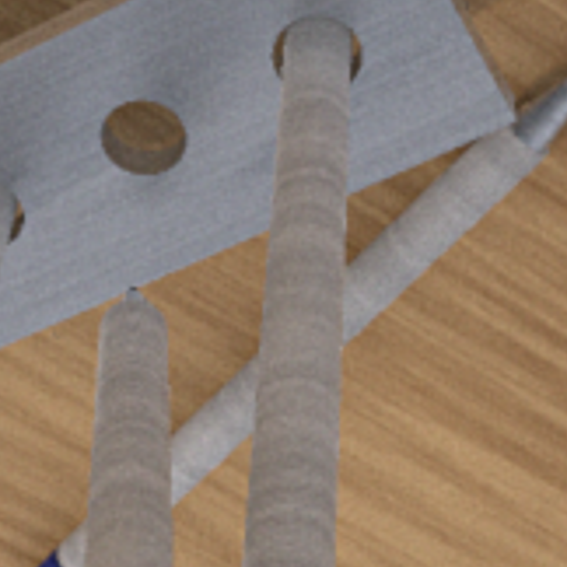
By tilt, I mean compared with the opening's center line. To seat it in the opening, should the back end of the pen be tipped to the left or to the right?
left
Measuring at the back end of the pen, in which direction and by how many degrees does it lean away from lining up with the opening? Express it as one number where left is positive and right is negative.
-2.4°
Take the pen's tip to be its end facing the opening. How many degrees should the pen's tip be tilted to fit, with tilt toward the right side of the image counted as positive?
2.4°
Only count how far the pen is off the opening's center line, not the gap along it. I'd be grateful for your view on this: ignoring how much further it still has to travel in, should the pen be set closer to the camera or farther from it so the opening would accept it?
closer
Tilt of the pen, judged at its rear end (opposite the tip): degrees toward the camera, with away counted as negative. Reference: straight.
18.2°
